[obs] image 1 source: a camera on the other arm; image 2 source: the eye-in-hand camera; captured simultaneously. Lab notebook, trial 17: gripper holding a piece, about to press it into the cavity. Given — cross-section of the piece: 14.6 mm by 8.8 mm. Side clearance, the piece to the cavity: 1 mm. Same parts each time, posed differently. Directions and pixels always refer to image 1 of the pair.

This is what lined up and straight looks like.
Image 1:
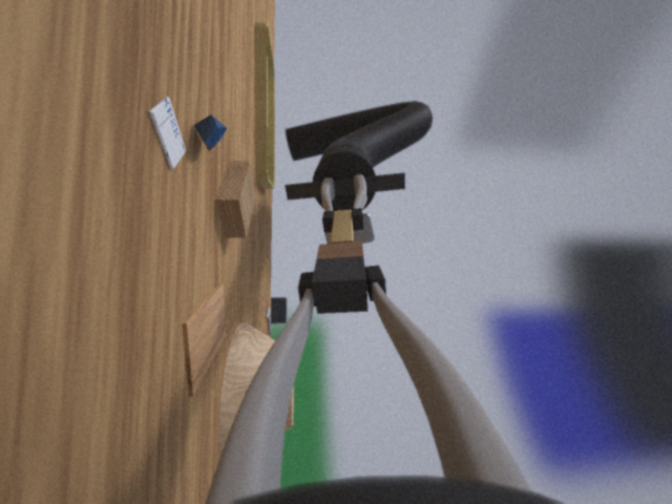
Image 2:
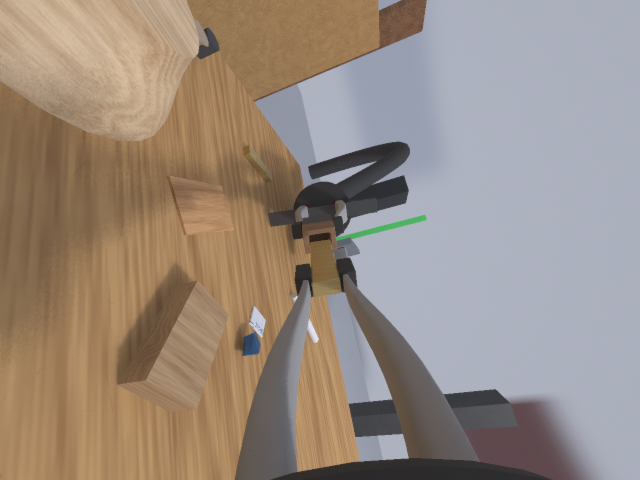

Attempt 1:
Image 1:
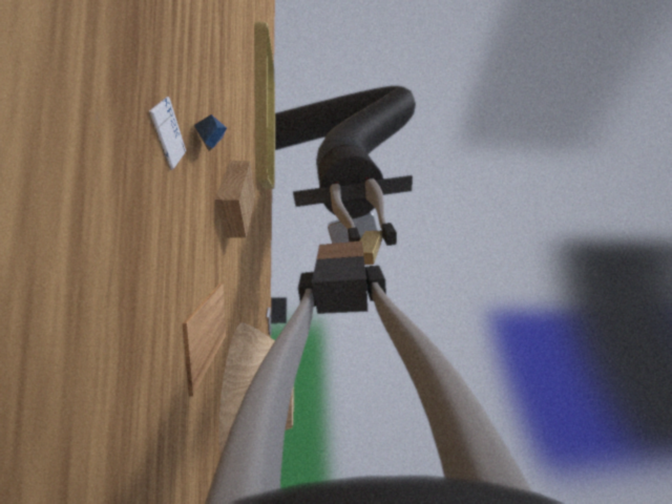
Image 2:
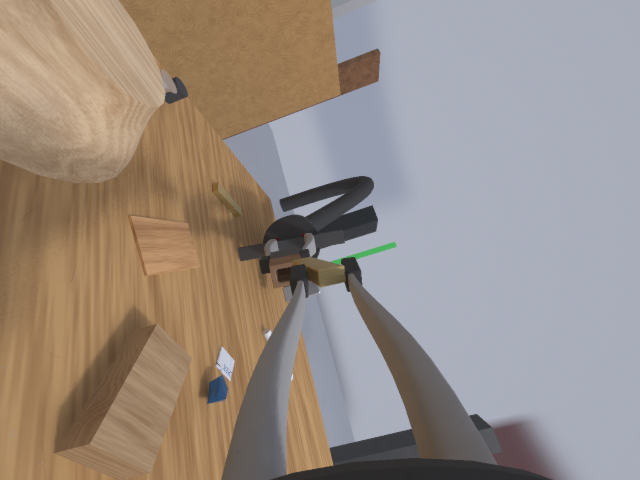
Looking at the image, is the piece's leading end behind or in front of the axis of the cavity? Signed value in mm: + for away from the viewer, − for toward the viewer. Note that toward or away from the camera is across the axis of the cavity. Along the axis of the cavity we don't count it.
9.6
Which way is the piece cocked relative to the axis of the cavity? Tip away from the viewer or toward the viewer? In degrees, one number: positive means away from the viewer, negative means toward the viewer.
-10
